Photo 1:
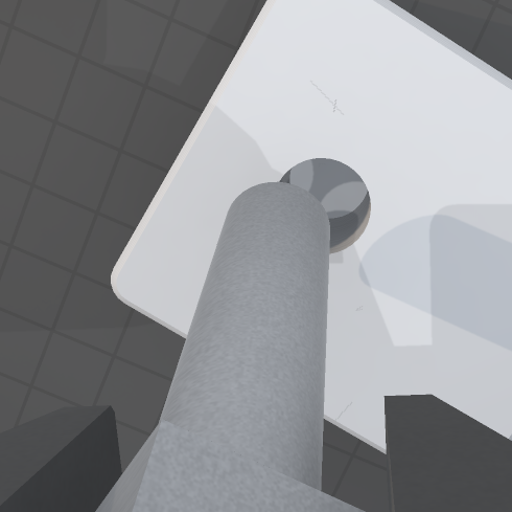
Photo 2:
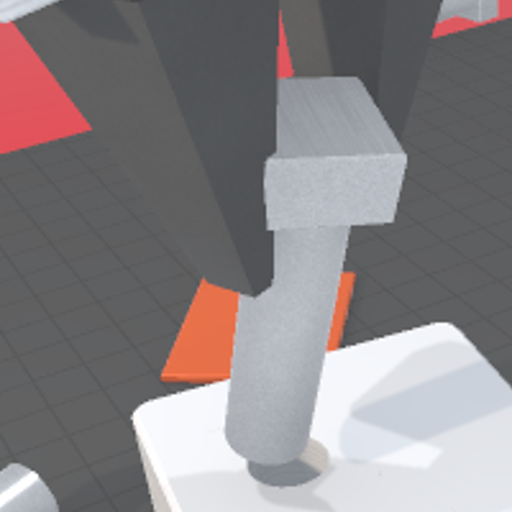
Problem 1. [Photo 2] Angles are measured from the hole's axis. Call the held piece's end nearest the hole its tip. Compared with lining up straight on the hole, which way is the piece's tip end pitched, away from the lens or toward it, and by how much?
Away from the lens, 9.9°
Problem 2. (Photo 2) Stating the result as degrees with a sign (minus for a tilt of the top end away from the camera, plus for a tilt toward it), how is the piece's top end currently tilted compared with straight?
+9.9°
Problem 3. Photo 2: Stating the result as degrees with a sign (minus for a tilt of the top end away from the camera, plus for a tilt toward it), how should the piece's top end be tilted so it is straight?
-9.9°
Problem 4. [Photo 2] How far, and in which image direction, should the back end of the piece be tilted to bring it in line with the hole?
12.0° to the left
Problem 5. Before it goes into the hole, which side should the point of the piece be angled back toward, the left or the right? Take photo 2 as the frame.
It should be angled back toward the right.
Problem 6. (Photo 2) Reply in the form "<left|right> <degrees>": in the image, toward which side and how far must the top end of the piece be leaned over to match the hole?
left 12.0
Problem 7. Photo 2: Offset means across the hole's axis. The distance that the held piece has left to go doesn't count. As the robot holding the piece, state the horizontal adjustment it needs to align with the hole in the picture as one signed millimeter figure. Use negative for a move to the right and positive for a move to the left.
-4 mm
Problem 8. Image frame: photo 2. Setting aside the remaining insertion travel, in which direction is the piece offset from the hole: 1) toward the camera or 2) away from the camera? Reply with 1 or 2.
1
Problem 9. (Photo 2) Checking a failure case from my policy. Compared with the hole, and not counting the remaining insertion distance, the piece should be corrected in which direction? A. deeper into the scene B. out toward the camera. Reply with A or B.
A
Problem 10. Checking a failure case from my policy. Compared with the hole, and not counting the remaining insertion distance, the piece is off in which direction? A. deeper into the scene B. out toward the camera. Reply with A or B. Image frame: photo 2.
B
